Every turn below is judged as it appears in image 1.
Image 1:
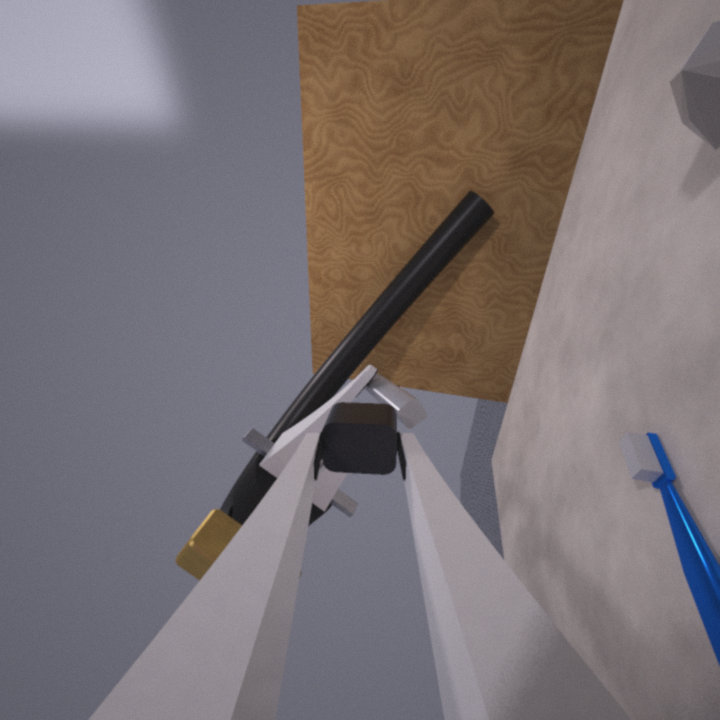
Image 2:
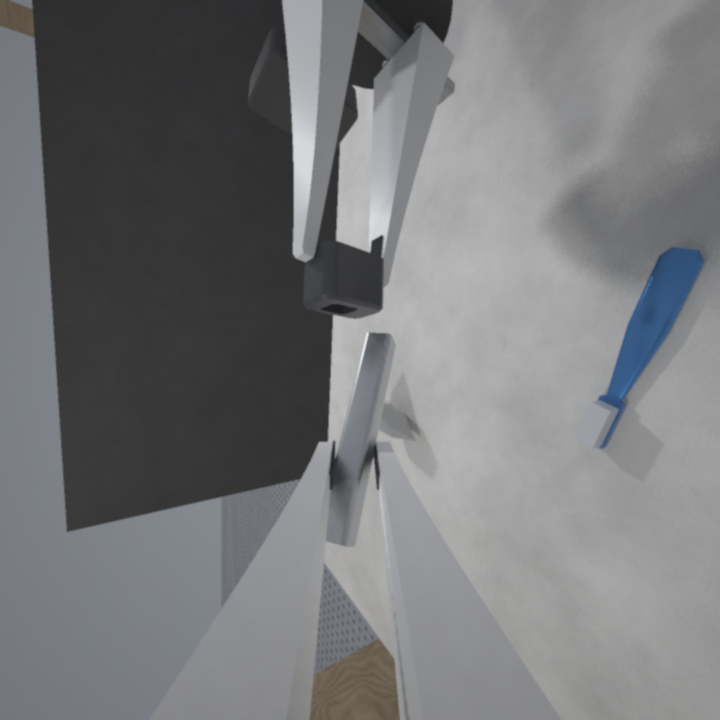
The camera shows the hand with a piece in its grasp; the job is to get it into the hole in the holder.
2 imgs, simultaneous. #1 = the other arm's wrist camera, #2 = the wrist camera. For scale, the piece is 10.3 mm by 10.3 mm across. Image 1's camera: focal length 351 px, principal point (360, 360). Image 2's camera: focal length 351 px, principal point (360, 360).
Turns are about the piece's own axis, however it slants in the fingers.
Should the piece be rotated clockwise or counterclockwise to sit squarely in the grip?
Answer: Counterclockwise
